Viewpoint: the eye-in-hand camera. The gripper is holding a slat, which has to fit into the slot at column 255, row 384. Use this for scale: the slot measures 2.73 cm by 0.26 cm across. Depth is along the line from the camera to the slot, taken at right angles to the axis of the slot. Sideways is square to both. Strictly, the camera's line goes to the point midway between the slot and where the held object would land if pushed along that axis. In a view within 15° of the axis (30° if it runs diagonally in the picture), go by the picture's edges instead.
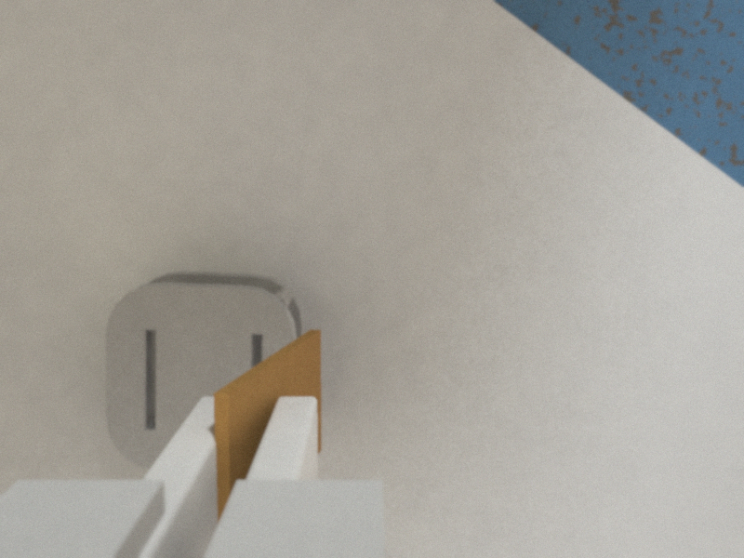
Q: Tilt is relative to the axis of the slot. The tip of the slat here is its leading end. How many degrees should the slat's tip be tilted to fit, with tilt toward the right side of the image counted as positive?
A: -11°
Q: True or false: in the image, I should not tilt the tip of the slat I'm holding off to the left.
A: False
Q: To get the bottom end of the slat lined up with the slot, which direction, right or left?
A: Left
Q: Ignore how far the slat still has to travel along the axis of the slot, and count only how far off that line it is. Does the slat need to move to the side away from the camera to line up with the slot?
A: Yes
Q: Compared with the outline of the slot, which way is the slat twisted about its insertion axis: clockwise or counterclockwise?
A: It's twisted counterclockwise.
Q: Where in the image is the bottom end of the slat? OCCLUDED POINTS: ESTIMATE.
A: (316, 390)
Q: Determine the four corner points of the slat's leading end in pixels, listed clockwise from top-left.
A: (310, 329), (321, 329), (321, 449), (311, 449)
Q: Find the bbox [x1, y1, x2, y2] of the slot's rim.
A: [250, 334, 261, 433]
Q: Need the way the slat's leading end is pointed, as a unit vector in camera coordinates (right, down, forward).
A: [0.19, -0.11, 0.98]
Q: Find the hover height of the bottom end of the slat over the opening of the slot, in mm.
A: 39.8 mm
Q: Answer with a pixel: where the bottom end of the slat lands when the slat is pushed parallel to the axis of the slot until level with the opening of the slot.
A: (326, 348)
